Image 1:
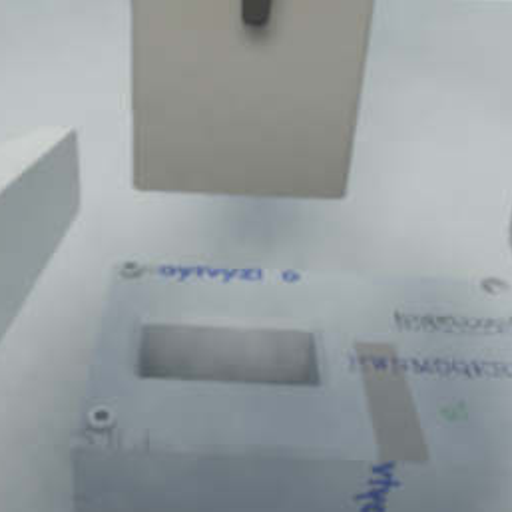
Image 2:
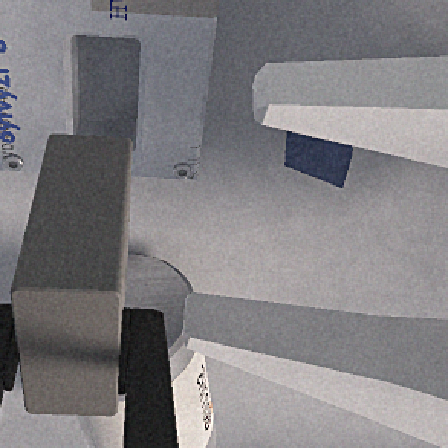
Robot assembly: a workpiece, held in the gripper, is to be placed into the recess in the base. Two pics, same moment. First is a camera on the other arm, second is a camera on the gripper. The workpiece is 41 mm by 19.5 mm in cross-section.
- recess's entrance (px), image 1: (227, 346)
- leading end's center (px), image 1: (238, 173)
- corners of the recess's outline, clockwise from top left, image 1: (142, 316), (313, 324), (322, 380), (133, 371)
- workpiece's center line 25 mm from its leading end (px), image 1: (246, 52)
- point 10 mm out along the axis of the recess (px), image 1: (230, 311)
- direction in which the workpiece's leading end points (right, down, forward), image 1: [-0.04, 0.87, 0.50]
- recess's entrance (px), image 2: (104, 100)
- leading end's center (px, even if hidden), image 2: (91, 200)
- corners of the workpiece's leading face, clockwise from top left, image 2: (50, 133), (131, 137), (126, 256), (56, 253)
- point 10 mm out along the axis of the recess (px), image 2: (102, 119)
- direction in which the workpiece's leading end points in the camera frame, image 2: [-0.01, -0.61, 0.79]
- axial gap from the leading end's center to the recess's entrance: 44 mm
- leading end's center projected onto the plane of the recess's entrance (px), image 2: (104, 101)
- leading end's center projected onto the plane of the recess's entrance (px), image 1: (226, 346)
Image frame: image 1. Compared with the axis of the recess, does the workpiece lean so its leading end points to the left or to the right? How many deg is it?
0.0°
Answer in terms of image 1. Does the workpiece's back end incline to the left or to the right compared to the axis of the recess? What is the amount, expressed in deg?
0.0°
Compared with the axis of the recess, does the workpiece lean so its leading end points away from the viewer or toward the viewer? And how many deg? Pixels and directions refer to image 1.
toward, 0.3°
